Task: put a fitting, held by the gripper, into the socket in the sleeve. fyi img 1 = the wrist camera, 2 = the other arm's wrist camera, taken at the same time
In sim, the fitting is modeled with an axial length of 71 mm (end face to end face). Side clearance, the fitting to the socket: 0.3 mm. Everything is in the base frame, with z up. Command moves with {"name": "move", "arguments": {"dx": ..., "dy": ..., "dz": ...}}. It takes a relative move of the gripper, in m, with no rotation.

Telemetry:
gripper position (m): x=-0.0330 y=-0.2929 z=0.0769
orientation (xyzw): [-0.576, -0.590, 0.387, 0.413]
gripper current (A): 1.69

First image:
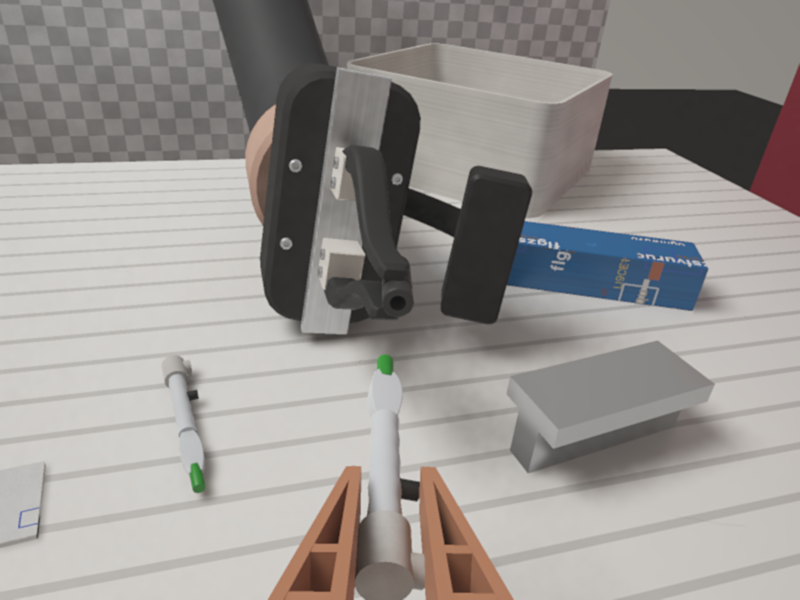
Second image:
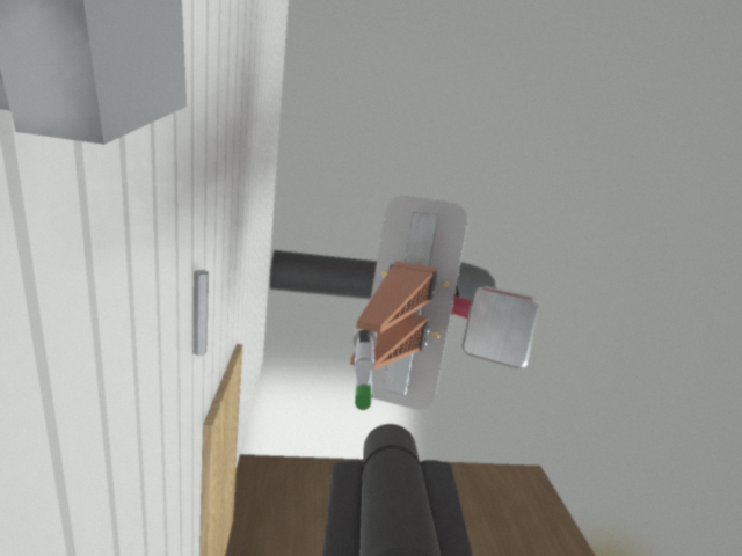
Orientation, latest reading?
[-0.576, -0.590, 0.387, 0.413]
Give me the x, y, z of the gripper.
x=-0.0330 y=-0.2929 z=0.0769
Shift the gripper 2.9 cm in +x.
{"name": "move", "arguments": {"dx": 0.0290, "dy": 0.0000, "dz": 0.0000}}
